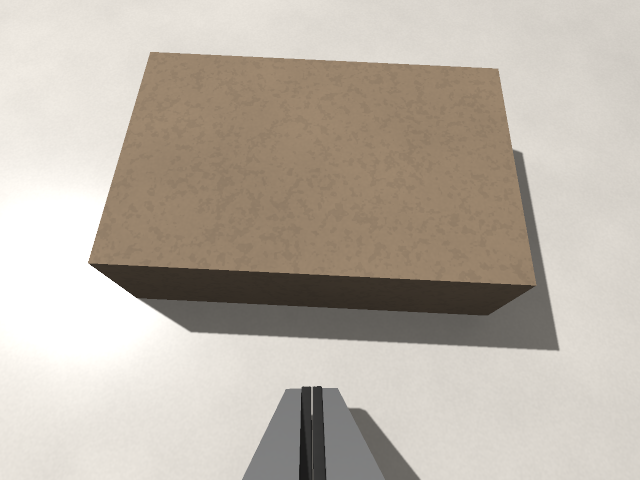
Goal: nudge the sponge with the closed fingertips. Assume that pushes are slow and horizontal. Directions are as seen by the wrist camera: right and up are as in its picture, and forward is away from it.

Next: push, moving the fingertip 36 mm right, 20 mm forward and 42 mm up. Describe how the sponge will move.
It slides, and turns counterclockwise by about 25° (seen from above).

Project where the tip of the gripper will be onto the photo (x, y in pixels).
[446, 219]

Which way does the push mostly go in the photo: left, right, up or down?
up
